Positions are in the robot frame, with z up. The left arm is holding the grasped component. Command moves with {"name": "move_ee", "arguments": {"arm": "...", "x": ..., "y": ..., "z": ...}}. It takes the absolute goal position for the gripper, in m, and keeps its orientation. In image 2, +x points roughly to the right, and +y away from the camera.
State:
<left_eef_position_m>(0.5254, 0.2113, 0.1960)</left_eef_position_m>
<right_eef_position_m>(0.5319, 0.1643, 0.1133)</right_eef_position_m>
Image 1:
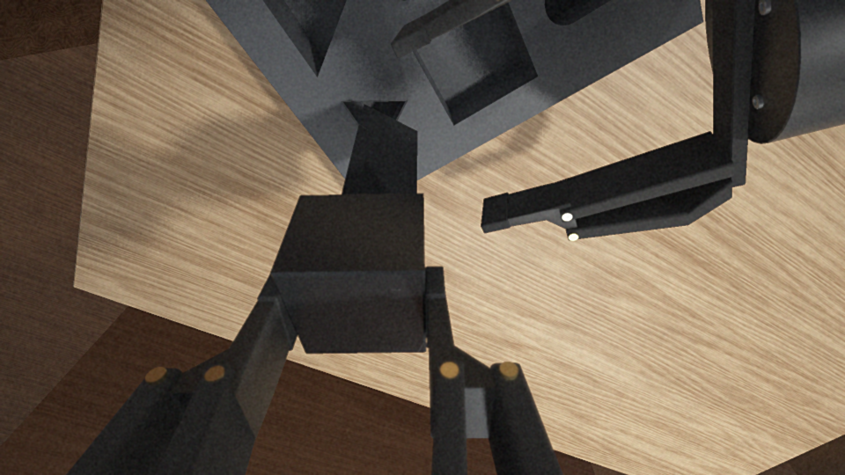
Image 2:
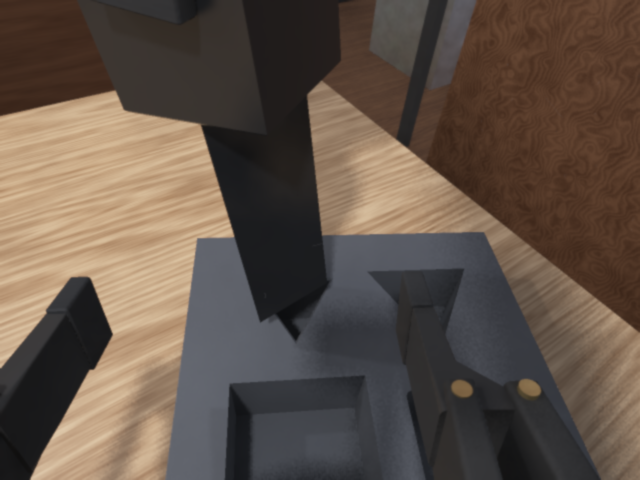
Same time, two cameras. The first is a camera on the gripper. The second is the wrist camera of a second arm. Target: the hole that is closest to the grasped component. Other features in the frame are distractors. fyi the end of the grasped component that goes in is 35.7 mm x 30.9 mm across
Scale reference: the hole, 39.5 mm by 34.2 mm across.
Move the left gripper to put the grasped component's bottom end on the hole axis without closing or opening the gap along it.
{"name": "move_ee", "arguments": {"arm": "left", "x": 0.5309, "y": 0.2155, "z": 0.1960}}
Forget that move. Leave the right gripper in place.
{"name": "move_ee", "arguments": {"arm": "right", "x": 0.5319, "y": 0.1643, "z": 0.1133}}
